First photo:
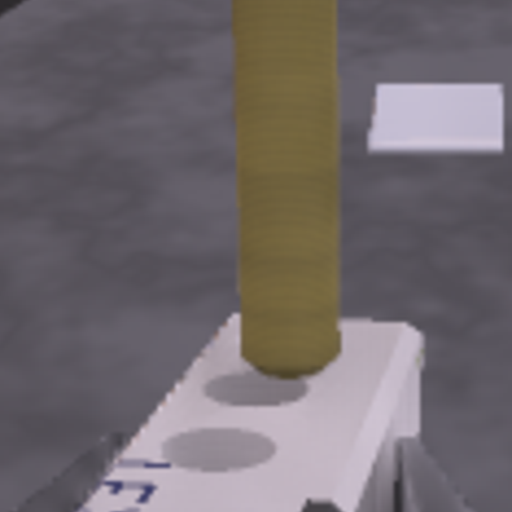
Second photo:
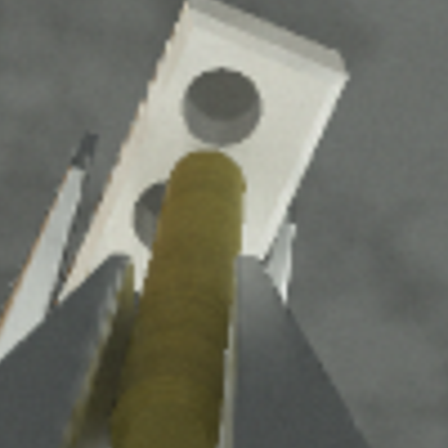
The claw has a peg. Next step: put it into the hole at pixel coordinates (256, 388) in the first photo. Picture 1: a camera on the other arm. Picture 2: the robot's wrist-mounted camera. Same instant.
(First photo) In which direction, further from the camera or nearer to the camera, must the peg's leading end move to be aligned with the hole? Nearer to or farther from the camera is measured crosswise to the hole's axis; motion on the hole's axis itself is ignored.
Nearer
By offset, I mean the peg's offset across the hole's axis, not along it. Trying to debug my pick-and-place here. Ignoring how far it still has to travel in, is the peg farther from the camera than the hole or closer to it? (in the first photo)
Farther
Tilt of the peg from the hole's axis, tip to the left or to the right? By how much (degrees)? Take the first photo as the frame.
Right, 1°
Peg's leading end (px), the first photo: (291, 367)
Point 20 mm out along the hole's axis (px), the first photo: (255, 186)
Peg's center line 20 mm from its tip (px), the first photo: (287, 172)
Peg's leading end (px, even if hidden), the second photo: (207, 183)
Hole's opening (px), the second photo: (172, 218)
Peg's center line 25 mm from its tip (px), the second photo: (197, 243)
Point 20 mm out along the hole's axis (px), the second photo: (165, 267)
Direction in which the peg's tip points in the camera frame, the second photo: [-0.01, -0.17, 0.99]
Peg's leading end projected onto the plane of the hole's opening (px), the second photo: (207, 182)
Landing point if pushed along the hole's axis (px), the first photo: (291, 369)
